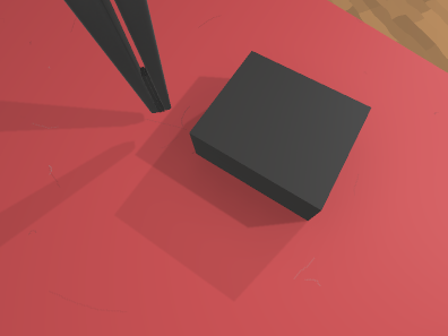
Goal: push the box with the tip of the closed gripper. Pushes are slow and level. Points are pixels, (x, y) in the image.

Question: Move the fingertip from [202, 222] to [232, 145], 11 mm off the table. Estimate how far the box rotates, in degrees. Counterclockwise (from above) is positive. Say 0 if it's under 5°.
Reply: -16
